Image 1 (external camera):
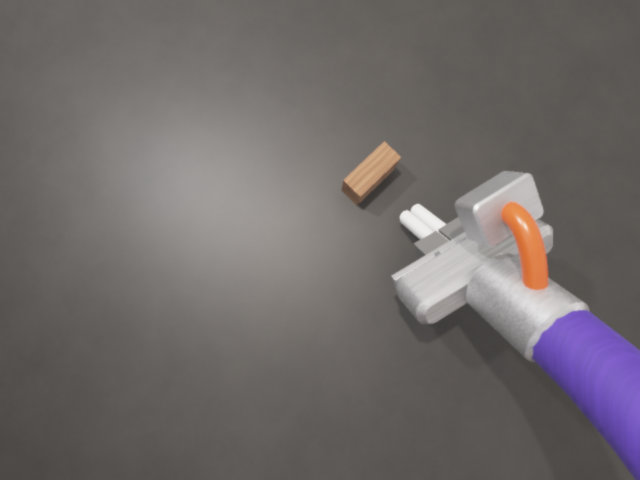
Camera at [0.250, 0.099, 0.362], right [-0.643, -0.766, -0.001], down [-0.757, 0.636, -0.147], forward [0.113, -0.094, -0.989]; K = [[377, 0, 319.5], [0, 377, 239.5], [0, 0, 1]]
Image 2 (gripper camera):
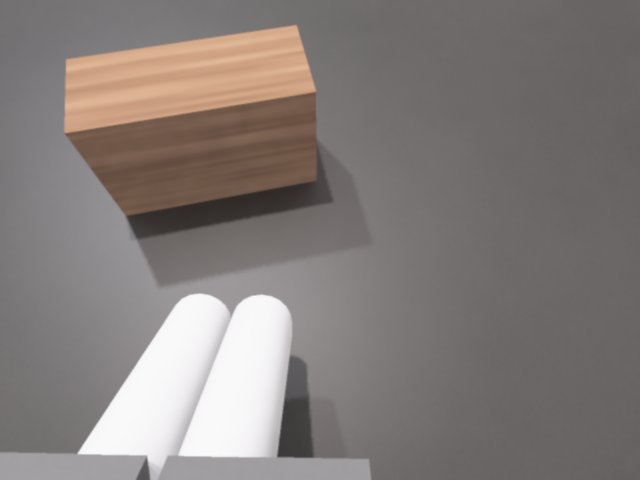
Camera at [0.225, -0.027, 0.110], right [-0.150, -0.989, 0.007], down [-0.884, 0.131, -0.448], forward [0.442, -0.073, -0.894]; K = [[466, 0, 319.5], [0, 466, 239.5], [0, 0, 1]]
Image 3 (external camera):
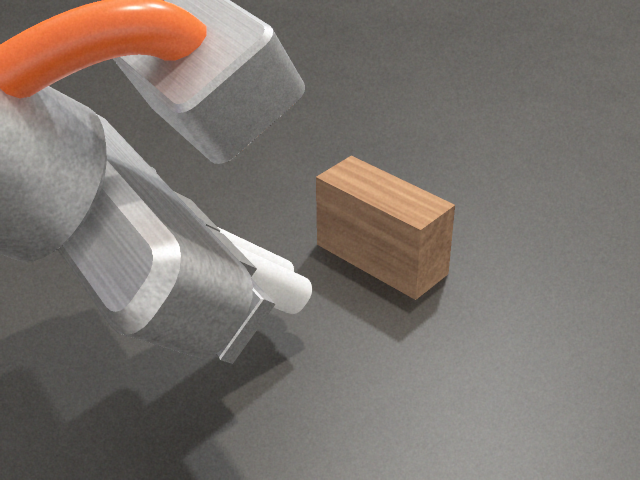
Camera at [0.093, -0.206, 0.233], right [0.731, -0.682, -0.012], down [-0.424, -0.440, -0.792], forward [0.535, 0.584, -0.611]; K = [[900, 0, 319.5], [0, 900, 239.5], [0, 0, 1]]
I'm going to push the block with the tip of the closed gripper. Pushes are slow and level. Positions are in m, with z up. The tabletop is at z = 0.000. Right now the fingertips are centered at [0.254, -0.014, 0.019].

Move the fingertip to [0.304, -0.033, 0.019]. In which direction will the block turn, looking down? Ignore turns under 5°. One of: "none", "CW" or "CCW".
CCW

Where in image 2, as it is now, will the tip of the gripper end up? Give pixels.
[296, 121]

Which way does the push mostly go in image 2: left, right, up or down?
up

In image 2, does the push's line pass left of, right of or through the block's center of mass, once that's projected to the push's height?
Right of it
